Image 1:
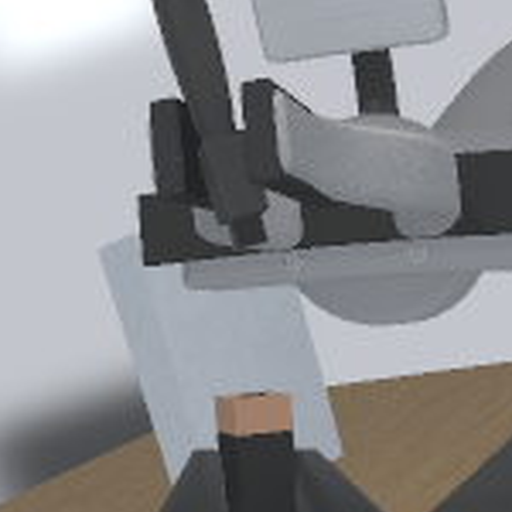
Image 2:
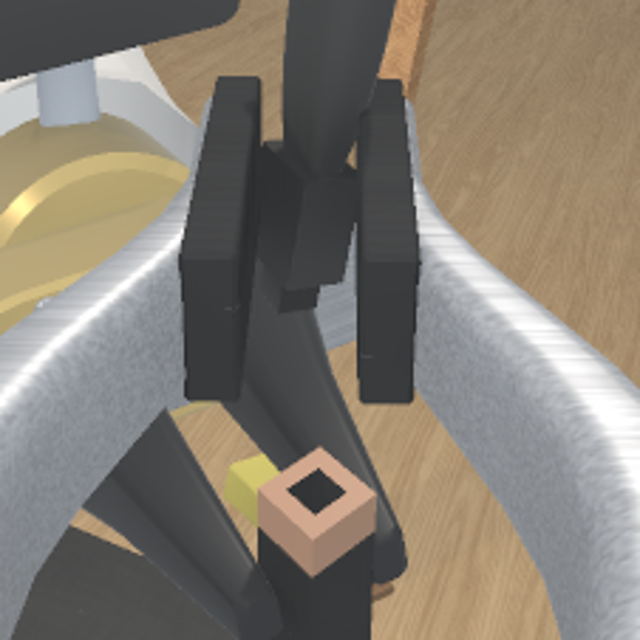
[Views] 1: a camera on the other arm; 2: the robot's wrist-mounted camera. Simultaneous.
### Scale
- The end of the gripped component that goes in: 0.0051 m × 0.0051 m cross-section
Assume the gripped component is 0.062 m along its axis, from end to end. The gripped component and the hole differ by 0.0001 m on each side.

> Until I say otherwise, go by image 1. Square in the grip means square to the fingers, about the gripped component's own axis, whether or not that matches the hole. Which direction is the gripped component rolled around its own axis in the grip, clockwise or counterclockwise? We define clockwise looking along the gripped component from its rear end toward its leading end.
Counterclockwise

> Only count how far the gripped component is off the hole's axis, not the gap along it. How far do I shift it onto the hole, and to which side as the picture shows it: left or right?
2 mm to the left

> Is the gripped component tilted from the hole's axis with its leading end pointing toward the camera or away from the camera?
Away

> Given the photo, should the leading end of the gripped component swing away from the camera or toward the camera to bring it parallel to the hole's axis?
Toward

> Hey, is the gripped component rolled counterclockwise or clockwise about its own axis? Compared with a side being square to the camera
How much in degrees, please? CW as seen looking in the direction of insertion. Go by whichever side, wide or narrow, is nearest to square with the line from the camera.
Can't tell exactly from this view: probably between 35° clockwise and 16° counterclockwise. A closer look or another angle would help.

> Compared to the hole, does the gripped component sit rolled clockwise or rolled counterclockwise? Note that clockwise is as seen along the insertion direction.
Clockwise

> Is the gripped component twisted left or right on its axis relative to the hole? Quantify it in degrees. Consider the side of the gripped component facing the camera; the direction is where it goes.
14° left

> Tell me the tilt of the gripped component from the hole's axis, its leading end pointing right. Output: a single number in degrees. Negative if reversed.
11

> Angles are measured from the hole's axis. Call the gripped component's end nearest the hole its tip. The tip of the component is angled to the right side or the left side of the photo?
It is angled to the right side.

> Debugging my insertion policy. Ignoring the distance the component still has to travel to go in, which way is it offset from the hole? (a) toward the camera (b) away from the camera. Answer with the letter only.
a
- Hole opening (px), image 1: (251, 395)
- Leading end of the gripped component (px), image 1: (251, 246)
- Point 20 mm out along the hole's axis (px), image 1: (242, 279)
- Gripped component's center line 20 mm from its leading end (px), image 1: (218, 131)
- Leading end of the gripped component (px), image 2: (287, 300)
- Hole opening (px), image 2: (316, 491)
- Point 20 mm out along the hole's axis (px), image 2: (318, 360)
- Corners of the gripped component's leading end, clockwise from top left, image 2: (258, 291), (296, 286), (316, 309), (277, 314)
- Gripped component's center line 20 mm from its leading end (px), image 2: (315, 144)
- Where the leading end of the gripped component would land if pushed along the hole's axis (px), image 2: (287, 462)
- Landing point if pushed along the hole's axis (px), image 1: (263, 397)
